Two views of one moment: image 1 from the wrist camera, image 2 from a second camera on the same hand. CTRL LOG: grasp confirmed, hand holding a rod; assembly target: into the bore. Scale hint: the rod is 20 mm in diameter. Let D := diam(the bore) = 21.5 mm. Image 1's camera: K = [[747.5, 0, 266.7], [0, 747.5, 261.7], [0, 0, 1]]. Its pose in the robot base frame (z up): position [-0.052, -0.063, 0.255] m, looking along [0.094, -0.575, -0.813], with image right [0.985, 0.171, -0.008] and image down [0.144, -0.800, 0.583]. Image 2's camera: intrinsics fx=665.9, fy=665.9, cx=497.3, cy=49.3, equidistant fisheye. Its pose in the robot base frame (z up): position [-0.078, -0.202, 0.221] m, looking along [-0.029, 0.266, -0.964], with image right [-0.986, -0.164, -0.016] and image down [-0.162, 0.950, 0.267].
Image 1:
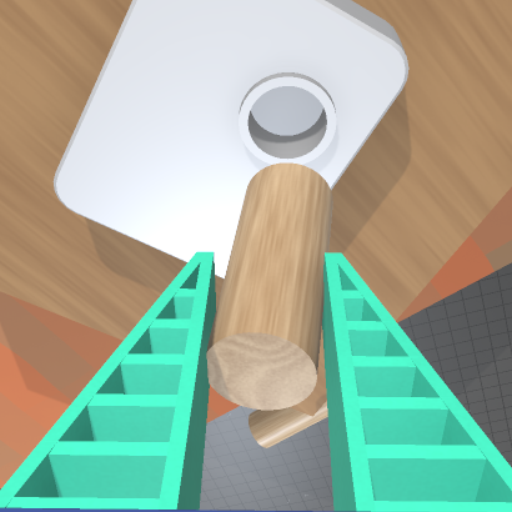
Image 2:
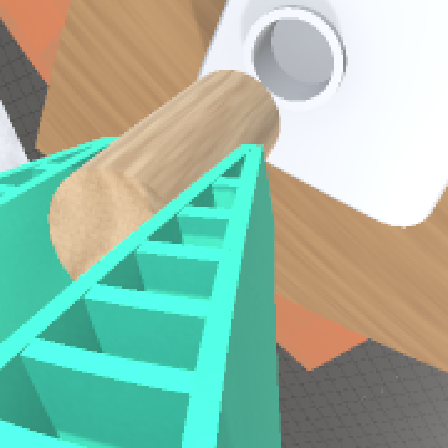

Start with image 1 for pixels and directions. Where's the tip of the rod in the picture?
[289, 200]
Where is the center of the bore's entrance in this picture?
[287, 123]
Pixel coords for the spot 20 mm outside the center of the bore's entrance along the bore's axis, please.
[288, 158]
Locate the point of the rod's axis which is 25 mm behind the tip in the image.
[277, 271]
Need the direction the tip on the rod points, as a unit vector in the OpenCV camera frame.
[0.12, -0.64, 0.76]
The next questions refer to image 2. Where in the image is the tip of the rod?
[230, 120]
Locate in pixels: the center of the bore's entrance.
[292, 60]
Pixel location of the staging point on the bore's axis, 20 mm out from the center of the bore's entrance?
[265, 86]
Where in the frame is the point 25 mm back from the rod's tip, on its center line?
[187, 165]
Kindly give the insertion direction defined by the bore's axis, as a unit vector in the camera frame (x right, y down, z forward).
[0.02, -0.27, 0.96]
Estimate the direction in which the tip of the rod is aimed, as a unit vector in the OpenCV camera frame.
[-0.10, -0.19, 0.98]
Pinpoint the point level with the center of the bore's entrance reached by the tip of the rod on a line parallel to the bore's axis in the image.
[293, 60]
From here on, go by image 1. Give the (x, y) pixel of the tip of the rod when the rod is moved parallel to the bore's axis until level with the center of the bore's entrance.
[286, 123]
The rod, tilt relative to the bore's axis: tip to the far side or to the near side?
near side
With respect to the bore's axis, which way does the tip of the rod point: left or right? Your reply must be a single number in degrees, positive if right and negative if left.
+7
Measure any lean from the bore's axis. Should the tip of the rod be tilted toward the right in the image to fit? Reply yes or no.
no
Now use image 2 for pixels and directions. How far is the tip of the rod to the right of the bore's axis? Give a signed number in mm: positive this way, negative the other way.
+0.2
